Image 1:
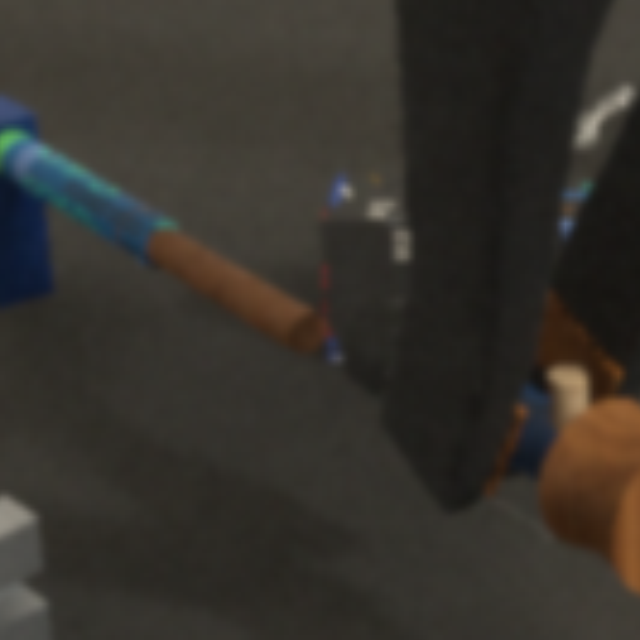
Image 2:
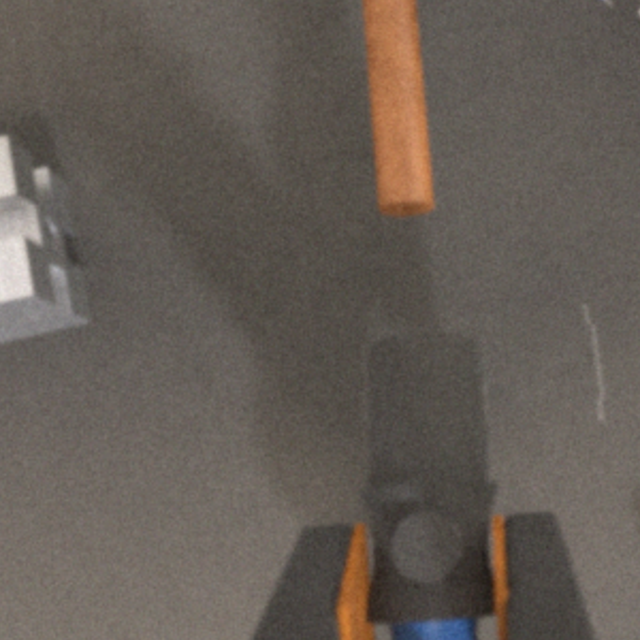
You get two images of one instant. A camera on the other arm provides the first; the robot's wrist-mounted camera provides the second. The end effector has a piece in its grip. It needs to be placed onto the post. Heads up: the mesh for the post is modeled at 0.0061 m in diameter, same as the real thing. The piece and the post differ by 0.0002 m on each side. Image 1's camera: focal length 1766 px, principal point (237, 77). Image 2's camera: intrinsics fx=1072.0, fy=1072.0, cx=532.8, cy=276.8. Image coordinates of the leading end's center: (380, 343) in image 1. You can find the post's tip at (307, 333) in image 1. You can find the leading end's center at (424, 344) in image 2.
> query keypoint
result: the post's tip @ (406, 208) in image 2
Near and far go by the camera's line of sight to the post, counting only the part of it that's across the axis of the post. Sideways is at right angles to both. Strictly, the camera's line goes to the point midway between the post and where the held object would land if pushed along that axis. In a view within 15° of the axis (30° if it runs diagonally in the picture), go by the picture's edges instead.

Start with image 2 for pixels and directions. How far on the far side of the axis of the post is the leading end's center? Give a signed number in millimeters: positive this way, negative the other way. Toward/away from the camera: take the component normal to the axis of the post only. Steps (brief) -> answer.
Image 2: leading end at (424, 344), post at (406, 208)
Image 1: leading end at (380, 343), post at (307, 333)
Let g be the gap along the axis, d the offset away from image 2's camera, and s the offset to the right in image 2
s ≈ 0.6 mm
In image 2 it looks 14.3 mm out along the axis: 0.96 g + 0.27 d = 14.3
In image 1 it looks -3.9 mm across the axis (down is positive): 0.76 d - 0.65 s = -3.9
Solving: g = 16.2 mm, d = -4.6 mm
So: -4.6
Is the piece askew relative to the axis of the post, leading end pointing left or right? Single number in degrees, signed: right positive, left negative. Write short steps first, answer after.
Leading end at (424, 344)
20 mm back along its center line: (430, 539)
If it were straight, that would be at (440, 538)
The difference has a component of 9.7 px left
At about 9.94 px/mm, that's 9.7 / 9.94 = 1.0 mm
Its rear end leans asin(1.0 / 20) = 3° that way, so its leading end points right
So: 3
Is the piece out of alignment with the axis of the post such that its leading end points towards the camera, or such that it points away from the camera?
Away
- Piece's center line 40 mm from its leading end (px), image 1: (583, 463)
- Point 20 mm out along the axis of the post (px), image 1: (395, 387)
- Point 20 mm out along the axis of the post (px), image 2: (421, 386)
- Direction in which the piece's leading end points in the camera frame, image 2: [-0.06, -0.97, 0.23]
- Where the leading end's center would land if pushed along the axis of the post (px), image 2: (411, 197)
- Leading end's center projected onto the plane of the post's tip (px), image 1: (310, 301)
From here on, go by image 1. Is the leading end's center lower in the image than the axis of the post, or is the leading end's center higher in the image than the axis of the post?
Higher
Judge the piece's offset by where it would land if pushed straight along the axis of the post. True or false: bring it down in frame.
True
